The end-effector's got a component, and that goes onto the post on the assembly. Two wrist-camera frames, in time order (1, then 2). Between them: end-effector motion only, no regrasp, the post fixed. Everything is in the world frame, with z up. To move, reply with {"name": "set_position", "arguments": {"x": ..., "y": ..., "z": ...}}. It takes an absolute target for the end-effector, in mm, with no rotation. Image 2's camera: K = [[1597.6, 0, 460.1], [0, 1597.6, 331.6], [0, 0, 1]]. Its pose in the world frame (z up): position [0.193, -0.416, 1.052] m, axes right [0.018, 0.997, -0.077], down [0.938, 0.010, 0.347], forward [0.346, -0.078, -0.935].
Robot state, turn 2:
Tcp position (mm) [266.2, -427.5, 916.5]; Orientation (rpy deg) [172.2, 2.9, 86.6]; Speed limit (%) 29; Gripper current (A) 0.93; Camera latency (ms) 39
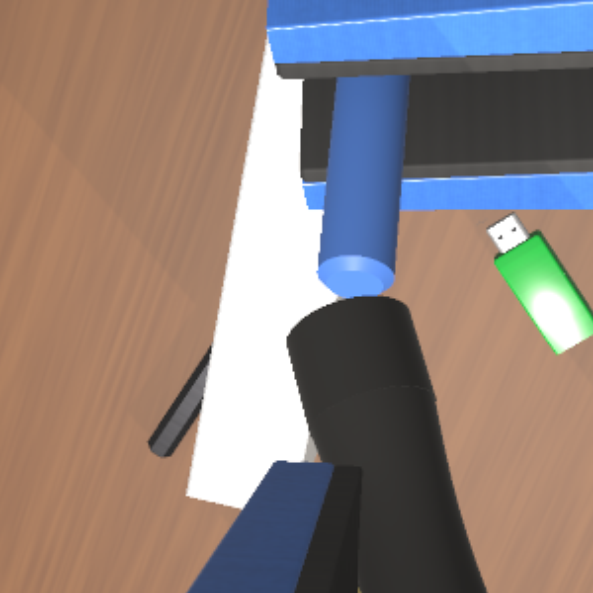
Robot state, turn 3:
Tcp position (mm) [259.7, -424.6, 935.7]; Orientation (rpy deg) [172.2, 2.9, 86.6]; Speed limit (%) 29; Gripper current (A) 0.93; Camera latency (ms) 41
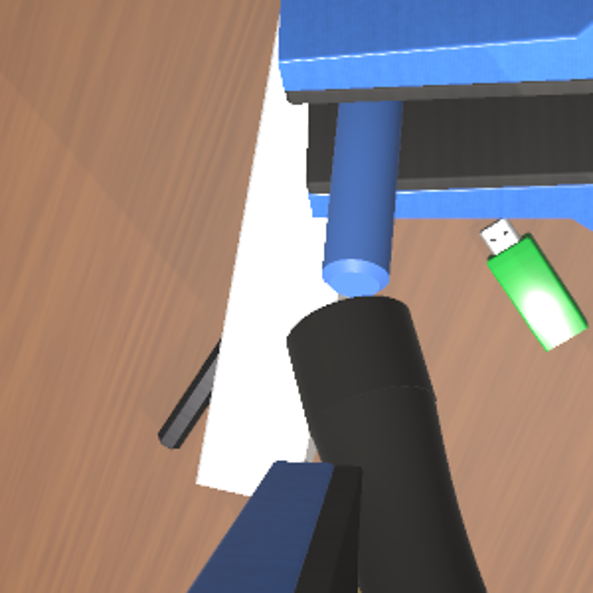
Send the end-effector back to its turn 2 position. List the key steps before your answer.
Now at [259.7, -424.6, 935.7]
Move by [6.5, -2.9, -19.2]
x: 259.7 + 6.5 = 266.2
y: -424.6 - 2.9 = -427.5
z: 935.7 - 19.2 = 916.5
Answer: {"name": "set_position", "arguments": {"x": 266.2, "y": -427.5, "z": 916.5}}
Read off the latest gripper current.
0.93 A
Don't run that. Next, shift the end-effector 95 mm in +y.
{"name": "set_position", "arguments": {"x": 259.7, "y": -329.6, "z": 935.7}}
